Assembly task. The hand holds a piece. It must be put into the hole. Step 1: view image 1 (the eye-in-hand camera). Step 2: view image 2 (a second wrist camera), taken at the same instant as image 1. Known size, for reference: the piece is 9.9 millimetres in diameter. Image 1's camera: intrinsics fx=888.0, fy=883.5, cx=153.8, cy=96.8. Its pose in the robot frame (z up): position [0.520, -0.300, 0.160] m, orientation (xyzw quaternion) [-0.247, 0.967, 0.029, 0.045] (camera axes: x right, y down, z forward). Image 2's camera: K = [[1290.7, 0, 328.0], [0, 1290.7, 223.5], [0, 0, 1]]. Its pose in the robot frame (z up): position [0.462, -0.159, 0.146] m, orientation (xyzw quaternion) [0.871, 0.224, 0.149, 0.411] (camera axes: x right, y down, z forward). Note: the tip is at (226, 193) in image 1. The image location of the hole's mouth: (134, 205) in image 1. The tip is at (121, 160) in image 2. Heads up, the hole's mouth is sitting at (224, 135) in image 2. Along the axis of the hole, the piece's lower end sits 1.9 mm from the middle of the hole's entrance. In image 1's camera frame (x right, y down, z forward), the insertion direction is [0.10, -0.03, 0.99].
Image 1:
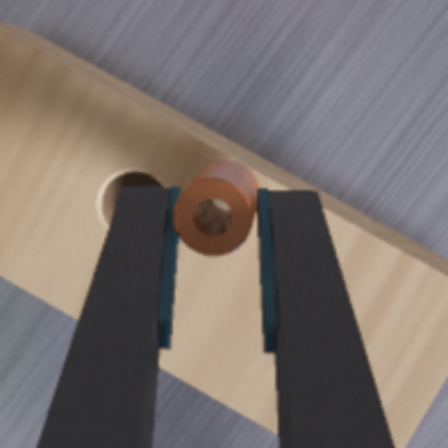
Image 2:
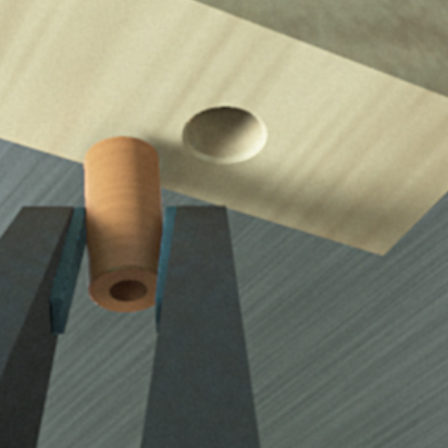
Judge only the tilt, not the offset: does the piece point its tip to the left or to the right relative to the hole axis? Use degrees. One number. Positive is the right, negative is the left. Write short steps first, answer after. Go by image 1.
Tip at (226, 193)
20 mm back along its center line: (213, 215)
If it were straight, that would be at (223, 215)
The difference has a component of 9.6 px to the left
At about 8.01 px/mm, that's 9.6 / 8.01 = 1.2 mm
Its rear end leans asin(1.2 / 20) = 3° that way, so its tip points to the right
So: 3
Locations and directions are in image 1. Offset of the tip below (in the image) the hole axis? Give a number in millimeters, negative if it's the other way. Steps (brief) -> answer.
Tip at (226, 193), hole at (134, 205)
Gap along the axis ≈ 1.9 mm
Pushed straight in, it lands at (227, 191)
Its miss has a component of 15.5 px toward the top of the picture
Scale that way ≈ 6.58 px/mm
Offset = 15.5 / 6.58 = 2.4 mm
So: -2.4
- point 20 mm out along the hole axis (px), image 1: (115, 229)
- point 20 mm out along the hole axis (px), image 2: (228, 253)
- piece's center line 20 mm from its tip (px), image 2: (127, 280)
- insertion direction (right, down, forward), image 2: [-0.08, -0.78, 0.62]
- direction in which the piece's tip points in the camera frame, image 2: [-0.13, -0.78, 0.61]
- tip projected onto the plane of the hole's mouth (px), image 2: (122, 150)
